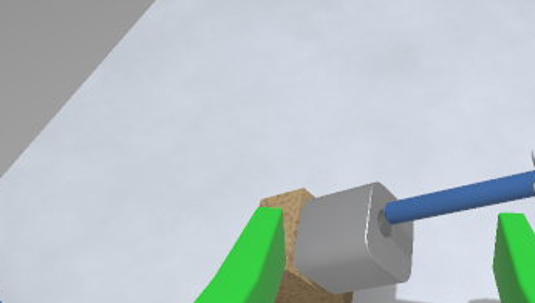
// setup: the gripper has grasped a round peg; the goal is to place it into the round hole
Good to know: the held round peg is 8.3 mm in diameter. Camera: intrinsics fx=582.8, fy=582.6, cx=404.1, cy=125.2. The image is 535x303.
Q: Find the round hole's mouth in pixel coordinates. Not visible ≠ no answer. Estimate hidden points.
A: (385, 223)
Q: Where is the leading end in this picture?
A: (389, 213)
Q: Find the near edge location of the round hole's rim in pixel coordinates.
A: (378, 225)
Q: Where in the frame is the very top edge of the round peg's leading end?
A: (387, 204)
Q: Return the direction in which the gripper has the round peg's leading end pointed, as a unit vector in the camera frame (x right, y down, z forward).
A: [-0.88, 0.24, 0.41]
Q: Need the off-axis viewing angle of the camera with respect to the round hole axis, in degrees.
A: 60.7
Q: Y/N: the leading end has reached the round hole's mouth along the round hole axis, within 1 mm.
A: No
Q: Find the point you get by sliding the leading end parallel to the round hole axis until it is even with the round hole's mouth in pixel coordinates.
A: (381, 215)
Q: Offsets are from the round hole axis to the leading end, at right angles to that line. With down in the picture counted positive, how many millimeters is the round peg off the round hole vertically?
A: -3 mm
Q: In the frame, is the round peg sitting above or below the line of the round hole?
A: Above
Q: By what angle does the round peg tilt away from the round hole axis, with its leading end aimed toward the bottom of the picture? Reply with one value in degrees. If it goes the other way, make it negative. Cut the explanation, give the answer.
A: -1.1
